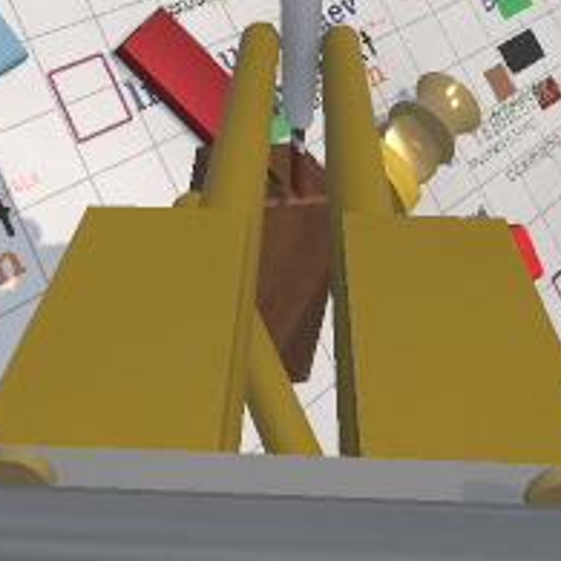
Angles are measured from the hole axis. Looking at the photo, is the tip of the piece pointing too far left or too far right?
It's pointing too far right.

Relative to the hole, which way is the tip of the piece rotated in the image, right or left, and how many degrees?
Right, 10 degrees

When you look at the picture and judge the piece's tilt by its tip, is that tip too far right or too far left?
The tip is too far right.

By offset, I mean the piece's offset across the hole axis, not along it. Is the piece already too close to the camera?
Yes

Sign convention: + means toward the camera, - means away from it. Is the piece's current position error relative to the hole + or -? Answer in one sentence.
The error is +.

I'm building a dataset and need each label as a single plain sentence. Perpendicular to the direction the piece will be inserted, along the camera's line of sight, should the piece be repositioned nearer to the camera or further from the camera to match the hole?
It should be repositioned further from the camera.

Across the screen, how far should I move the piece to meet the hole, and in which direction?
5.9 mm to the left

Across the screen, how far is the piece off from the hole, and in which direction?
5.9 mm to the right
